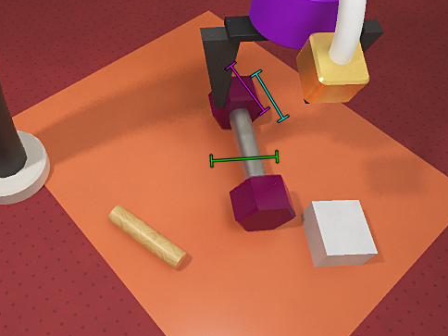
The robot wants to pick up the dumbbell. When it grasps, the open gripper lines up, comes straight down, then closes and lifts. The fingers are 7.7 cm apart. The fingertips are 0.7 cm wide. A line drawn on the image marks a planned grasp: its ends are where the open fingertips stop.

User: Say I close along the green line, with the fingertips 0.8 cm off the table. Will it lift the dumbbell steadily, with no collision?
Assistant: Yes
